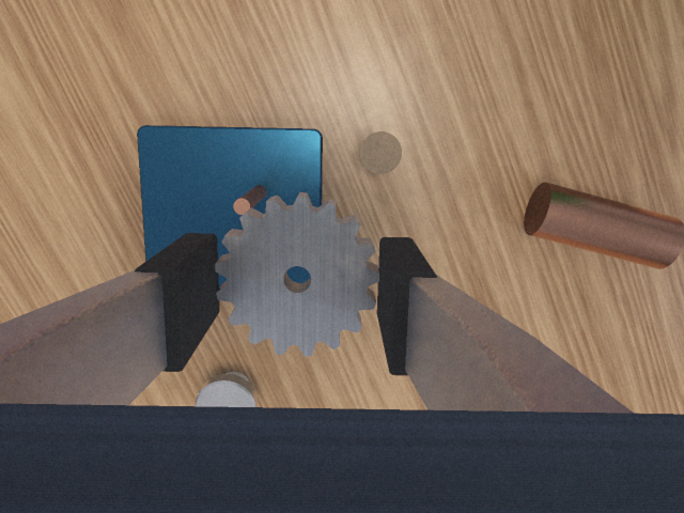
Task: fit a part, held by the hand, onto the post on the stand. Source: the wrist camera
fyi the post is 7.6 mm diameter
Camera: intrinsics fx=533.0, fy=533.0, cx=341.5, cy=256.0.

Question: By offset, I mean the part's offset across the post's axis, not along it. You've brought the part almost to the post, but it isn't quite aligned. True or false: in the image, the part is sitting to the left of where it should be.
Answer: False
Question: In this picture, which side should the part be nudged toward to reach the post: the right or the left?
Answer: It should be nudged toward the left.
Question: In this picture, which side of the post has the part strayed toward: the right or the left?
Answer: It has strayed toward the right.
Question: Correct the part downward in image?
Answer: No
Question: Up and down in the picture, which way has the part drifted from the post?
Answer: Down
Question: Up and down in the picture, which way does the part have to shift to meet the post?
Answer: Up
